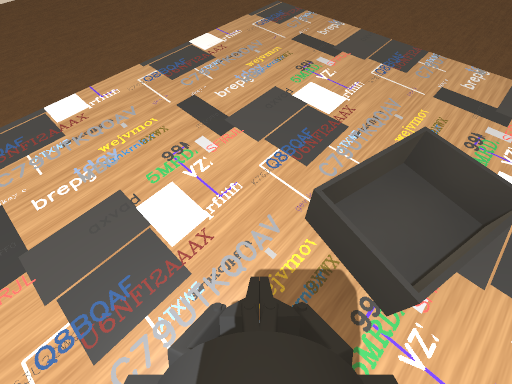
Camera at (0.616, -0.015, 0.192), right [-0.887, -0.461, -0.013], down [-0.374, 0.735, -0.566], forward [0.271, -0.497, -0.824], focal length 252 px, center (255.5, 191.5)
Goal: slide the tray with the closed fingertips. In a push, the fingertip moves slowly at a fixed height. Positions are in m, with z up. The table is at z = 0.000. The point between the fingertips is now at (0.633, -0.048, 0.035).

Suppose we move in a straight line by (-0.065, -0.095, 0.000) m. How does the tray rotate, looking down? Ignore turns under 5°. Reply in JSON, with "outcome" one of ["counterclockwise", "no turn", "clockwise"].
{"outcome": "no turn"}

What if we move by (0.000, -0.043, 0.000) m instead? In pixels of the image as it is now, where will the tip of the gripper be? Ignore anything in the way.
(288, 229)

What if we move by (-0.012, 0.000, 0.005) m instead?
(277, 296)

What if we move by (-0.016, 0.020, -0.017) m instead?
(268, 339)

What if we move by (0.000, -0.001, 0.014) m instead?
(260, 280)

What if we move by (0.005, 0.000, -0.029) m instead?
(252, 295)
